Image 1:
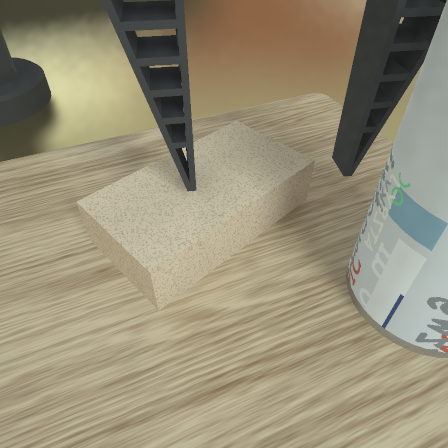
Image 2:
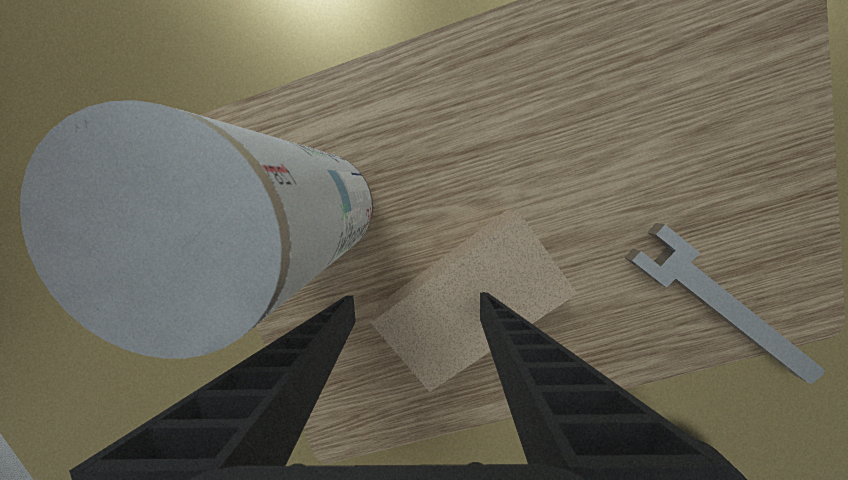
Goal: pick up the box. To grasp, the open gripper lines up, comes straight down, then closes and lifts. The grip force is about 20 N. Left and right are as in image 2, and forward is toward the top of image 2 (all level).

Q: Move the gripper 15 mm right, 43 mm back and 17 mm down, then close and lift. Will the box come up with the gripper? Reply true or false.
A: false

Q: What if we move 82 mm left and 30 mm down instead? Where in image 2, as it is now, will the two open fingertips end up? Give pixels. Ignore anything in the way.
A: [247, 289] and [353, 287]

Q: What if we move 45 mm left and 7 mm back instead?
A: [280, 318] and [403, 316]
